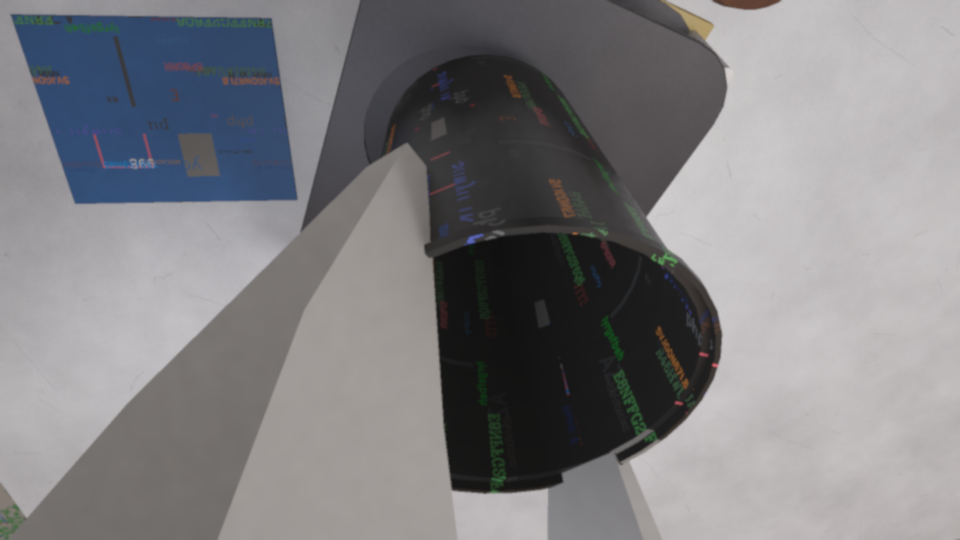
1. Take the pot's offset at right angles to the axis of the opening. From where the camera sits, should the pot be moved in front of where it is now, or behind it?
behind

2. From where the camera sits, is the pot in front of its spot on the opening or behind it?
in front

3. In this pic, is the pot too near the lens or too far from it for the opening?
Too near

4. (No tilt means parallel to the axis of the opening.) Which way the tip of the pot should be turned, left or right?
It should be turned to the right.

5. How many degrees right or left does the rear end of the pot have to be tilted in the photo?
4° left.

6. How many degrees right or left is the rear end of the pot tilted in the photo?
4° right.

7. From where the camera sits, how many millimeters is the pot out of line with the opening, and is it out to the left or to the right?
5.3 mm, to the right

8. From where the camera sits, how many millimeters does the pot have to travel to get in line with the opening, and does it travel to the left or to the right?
5.3 mm, to the left

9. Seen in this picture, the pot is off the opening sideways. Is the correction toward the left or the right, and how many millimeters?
Toward the left, 5.3 mm

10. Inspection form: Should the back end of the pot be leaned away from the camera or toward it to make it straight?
The back end should be leaned 2° away from the camera.

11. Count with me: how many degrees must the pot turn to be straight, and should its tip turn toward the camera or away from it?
2 degrees, toward the camera.

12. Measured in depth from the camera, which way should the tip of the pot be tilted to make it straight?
Toward the camera
